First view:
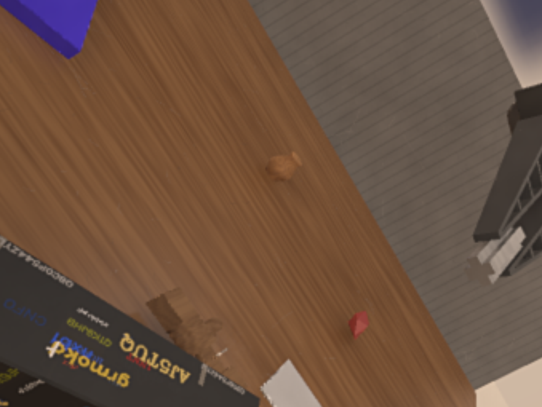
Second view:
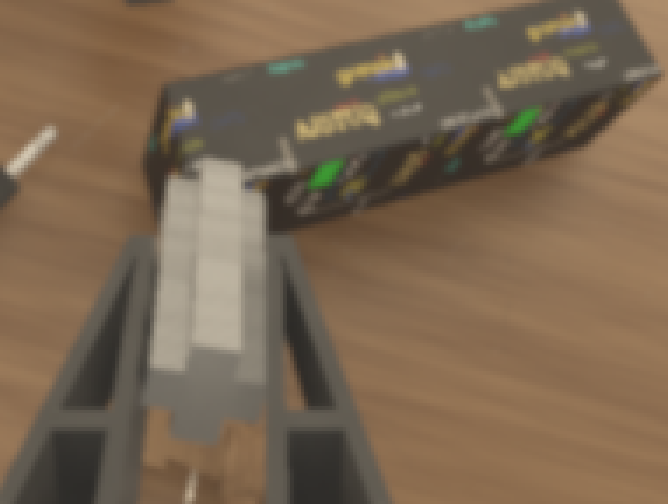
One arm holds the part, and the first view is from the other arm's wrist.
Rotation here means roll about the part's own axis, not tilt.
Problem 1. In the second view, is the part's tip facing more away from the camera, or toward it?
away
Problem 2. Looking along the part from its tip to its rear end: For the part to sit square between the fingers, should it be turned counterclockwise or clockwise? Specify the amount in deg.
13° clockwise
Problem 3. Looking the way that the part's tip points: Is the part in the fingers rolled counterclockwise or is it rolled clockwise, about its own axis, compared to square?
clockwise
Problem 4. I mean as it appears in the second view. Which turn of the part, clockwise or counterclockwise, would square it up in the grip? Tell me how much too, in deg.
13° counterclockwise
